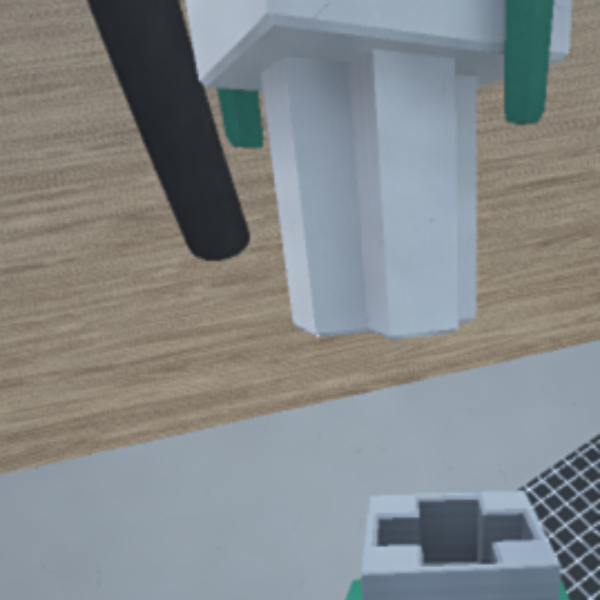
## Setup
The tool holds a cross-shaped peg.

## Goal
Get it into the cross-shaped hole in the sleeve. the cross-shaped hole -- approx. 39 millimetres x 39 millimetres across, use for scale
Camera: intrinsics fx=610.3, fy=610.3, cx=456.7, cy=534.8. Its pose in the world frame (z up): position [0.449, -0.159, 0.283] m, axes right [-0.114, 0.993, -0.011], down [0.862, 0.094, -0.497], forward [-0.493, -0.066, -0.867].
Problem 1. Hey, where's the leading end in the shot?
(386, 324)
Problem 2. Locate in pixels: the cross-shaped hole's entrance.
(454, 526)
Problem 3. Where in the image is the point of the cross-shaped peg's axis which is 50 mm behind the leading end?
(368, 35)
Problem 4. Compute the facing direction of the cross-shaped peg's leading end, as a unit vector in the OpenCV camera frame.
[0.01, 0.89, 0.46]
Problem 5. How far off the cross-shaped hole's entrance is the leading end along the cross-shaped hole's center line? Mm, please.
48.8 mm
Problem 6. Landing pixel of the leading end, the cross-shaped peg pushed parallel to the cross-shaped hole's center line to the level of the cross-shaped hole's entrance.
(396, 526)
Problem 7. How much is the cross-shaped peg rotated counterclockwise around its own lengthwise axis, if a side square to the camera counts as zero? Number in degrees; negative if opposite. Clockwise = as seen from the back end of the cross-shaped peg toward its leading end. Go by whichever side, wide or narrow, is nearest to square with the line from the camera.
24
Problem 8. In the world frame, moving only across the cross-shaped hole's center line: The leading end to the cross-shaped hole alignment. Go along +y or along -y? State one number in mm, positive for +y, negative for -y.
14.7
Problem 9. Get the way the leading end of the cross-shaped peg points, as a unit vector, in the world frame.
[0.54, 0.06, -0.84]
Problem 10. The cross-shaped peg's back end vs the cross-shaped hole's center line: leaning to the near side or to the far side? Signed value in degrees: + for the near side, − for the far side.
1
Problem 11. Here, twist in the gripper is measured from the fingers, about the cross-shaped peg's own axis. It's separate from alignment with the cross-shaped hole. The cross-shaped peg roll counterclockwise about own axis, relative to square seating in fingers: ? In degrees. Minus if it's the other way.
-29
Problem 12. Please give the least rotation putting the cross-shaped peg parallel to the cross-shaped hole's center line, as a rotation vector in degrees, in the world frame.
[0, -1, 0]
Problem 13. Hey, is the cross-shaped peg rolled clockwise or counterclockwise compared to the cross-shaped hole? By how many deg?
Counterclockwise, 25°
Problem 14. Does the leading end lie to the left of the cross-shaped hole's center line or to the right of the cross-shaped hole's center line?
Left
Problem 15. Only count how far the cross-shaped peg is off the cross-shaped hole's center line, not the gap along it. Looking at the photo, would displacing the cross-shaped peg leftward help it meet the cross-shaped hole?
No
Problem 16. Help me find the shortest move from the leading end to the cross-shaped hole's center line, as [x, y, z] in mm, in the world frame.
[-1.7, 14.7, -0.2]
